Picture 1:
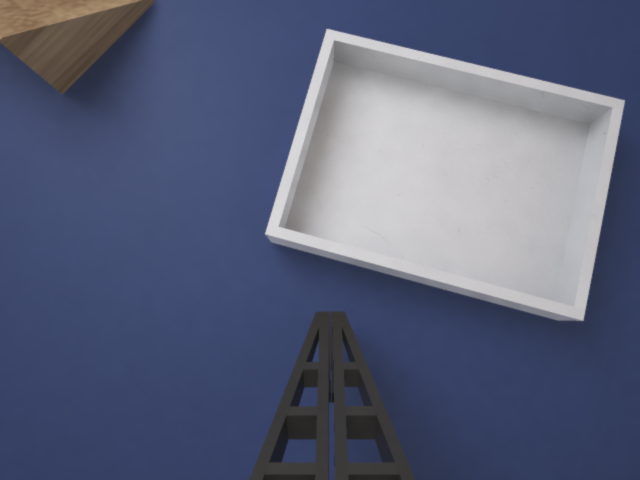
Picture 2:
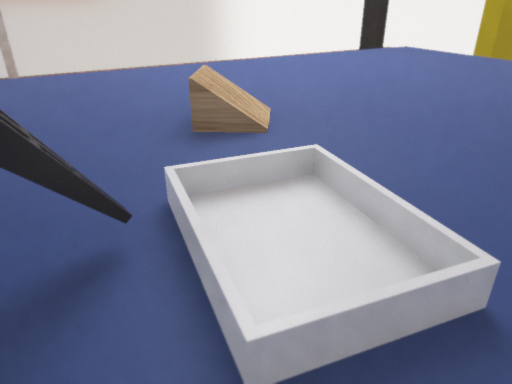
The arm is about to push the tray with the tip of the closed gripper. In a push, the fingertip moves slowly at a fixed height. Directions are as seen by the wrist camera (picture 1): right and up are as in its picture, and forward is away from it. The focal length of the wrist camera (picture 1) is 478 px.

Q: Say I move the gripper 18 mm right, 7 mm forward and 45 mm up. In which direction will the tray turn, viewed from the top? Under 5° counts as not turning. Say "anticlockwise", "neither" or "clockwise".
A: clockwise
